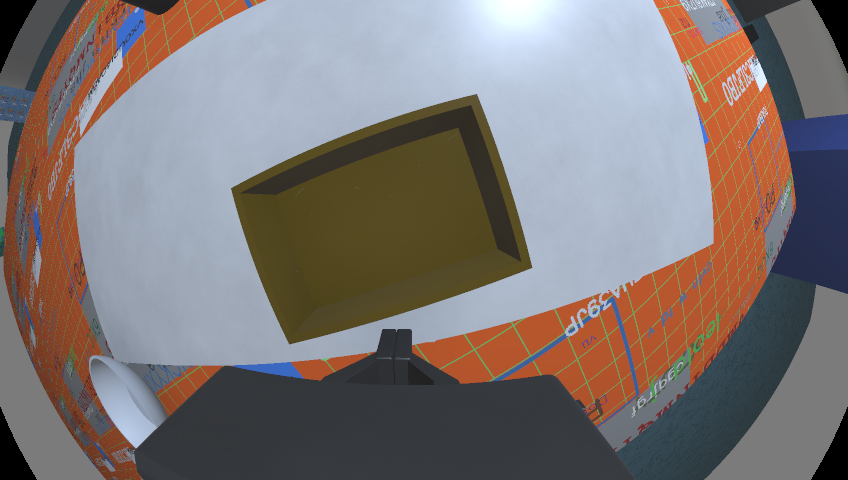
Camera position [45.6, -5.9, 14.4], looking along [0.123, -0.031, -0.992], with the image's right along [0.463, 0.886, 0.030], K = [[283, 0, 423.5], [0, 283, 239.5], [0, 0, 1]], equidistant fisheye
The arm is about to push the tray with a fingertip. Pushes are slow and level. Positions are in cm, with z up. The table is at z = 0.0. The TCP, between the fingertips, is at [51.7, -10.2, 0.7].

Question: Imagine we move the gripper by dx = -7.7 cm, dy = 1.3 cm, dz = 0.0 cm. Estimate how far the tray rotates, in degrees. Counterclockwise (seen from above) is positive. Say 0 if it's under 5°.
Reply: -36
